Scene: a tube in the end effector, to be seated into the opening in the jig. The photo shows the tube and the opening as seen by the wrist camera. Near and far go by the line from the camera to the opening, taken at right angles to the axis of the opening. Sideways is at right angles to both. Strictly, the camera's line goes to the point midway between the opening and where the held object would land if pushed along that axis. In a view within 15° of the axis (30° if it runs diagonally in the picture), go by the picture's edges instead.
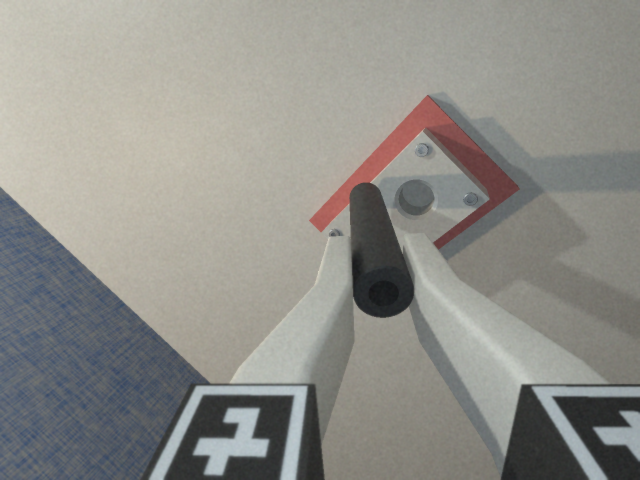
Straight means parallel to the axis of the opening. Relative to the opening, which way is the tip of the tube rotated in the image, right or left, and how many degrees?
Left, 14.2 degrees
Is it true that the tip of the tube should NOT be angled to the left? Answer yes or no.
yes
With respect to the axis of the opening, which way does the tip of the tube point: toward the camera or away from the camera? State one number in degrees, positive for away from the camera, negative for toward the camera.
7.3
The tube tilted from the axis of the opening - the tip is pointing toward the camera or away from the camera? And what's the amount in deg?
Away, 7.3 degrees
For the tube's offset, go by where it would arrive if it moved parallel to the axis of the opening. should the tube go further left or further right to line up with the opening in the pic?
further right
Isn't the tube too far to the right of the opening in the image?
No
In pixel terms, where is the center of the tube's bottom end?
[365, 198]
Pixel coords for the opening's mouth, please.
[415, 200]
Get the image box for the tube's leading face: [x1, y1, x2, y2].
[349, 182, 381, 213]
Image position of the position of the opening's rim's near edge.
[424, 185]
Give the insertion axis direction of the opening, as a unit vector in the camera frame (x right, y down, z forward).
[0.34, -0.39, 0.86]
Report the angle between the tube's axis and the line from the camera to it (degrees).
16.8 degrees
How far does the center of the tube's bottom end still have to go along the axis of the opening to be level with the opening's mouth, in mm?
7.6 mm
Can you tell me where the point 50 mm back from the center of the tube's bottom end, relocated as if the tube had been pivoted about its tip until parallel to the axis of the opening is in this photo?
[332, 239]
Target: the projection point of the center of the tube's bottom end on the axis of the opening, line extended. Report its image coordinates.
[414, 205]
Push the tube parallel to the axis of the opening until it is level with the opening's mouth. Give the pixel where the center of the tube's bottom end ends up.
[368, 193]
